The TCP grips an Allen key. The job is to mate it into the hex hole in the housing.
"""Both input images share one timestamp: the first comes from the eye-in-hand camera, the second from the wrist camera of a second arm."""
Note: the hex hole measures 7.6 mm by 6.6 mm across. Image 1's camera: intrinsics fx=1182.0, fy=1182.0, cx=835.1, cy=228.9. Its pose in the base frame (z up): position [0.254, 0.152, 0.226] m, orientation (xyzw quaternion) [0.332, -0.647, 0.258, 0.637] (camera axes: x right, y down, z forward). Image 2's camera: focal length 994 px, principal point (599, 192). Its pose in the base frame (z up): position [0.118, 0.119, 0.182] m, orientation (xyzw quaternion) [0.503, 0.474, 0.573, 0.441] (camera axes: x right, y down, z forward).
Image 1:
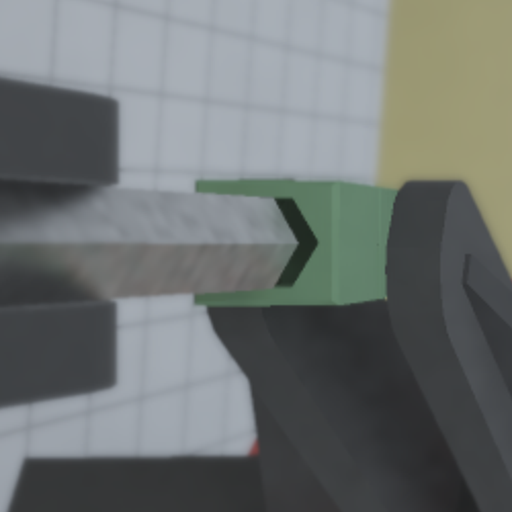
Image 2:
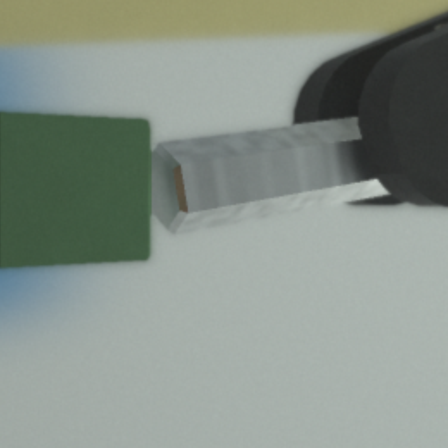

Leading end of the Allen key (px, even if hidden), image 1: (251, 243)
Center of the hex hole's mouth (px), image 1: (264, 242)
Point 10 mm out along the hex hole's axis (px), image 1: (202, 242)
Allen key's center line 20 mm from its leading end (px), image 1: (39, 242)
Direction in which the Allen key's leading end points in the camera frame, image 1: [0.07, 0.01, 1.00]
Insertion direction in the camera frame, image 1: [-0.08, 0.01, 1.00]
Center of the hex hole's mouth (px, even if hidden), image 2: (127, 189)
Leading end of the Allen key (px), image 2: (160, 189)
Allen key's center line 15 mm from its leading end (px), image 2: (330, 162)
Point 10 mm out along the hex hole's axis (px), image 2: (252, 189)
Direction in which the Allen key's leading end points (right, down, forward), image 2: [-0.67, 0.16, -0.73]
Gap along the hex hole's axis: 2 mm
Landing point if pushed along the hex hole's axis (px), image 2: (127, 189)
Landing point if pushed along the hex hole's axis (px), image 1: (265, 243)
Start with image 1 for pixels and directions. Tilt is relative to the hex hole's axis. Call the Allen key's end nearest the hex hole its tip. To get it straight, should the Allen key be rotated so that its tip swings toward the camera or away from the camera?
Away from the camera
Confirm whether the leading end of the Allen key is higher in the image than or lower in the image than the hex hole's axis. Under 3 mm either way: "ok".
ok
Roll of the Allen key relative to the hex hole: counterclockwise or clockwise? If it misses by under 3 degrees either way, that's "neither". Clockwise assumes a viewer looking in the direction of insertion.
neither
